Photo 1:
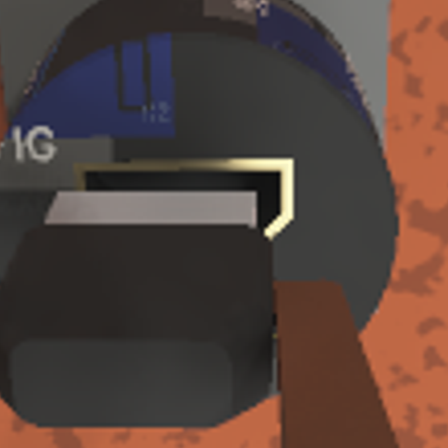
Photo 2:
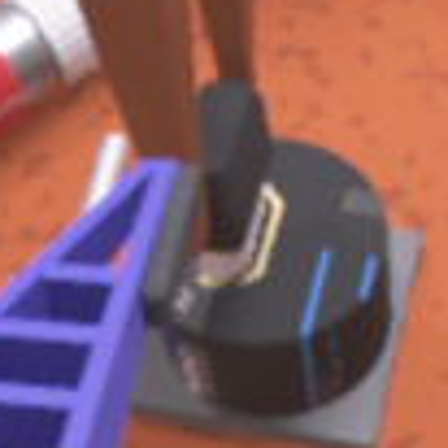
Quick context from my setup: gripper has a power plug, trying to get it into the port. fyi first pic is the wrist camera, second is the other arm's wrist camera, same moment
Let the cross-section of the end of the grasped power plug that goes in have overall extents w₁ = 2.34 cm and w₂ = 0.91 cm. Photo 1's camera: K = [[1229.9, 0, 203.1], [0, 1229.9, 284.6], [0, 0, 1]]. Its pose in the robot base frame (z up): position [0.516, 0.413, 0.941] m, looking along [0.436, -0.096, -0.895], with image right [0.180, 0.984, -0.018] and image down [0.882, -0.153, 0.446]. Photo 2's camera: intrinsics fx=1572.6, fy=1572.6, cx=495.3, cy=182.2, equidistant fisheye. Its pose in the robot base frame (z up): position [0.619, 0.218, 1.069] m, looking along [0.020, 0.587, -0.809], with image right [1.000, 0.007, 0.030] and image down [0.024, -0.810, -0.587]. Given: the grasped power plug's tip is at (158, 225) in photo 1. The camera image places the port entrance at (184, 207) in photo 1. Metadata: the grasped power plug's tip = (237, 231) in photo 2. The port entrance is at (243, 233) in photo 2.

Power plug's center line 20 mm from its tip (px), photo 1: (140, 301)
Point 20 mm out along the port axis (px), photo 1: (178, 279)
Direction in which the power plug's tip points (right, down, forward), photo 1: [0.06, -0.44, 0.89]
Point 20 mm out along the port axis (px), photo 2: (232, 176)
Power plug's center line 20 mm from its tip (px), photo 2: (225, 176)
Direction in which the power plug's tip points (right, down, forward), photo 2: [-0.02, 0.55, 0.83]
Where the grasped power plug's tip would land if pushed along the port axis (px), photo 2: (240, 245)
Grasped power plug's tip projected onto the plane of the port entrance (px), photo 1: (161, 208)
